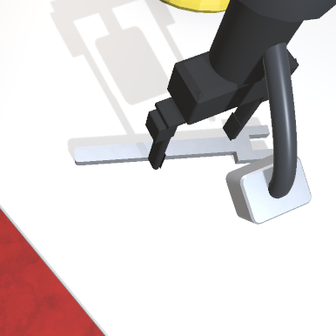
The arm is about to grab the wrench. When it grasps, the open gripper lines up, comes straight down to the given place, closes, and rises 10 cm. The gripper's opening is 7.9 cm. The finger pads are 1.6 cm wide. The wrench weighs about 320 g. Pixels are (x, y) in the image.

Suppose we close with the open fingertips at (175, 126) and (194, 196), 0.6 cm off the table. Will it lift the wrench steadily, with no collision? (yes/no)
yes
